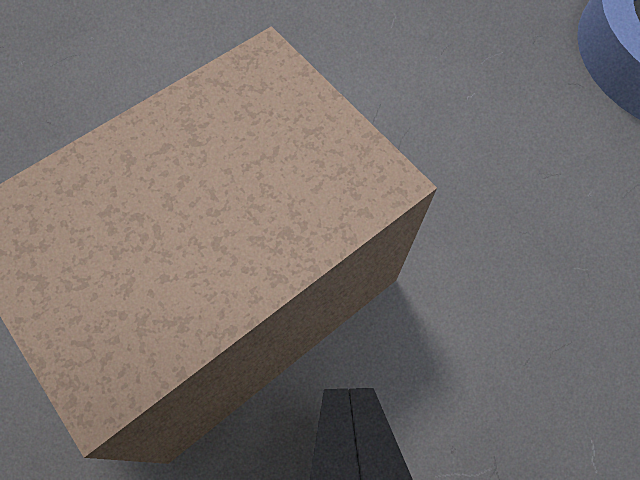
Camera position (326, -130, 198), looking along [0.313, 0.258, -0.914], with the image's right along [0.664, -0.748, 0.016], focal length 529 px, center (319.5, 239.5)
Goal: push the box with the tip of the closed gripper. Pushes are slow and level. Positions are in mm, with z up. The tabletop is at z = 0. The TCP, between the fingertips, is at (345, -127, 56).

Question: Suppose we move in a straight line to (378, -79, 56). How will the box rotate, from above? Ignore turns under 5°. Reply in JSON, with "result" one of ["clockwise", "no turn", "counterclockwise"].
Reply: {"result": "counterclockwise"}

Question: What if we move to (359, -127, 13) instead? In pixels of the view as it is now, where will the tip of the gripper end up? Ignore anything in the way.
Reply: (367, 386)

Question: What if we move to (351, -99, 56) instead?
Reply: (285, 317)

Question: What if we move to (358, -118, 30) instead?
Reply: (348, 361)

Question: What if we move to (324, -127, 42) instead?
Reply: (296, 467)

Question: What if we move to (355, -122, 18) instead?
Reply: (350, 384)

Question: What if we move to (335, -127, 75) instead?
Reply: (326, 425)

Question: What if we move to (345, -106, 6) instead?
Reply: (294, 380)
